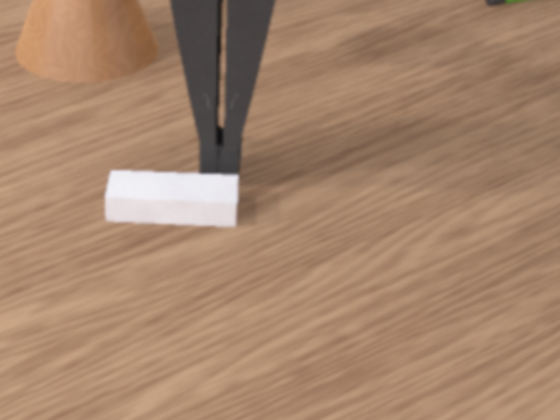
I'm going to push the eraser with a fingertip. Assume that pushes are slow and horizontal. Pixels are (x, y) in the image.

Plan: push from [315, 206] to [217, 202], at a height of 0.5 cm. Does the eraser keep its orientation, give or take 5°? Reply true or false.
true
